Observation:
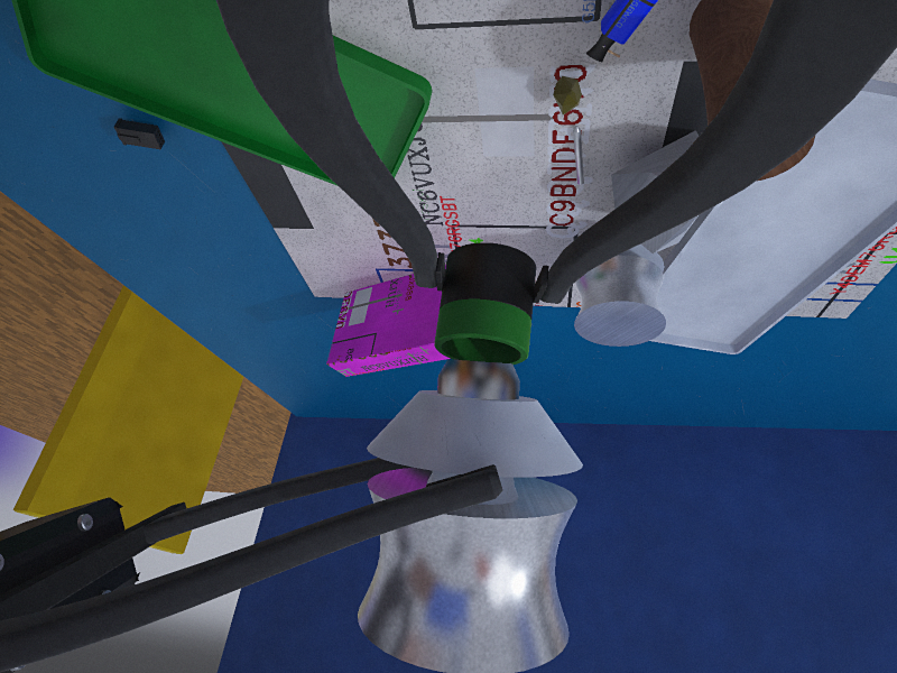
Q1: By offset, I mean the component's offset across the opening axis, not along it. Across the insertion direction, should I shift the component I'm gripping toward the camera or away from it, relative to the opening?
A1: I should shift it away from the camera.
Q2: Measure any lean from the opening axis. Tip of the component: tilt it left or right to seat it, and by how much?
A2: Right by 3°
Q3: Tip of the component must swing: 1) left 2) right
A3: 2
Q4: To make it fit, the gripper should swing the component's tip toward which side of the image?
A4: Right
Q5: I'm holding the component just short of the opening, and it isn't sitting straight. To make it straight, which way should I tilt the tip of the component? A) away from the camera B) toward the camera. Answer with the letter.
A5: A
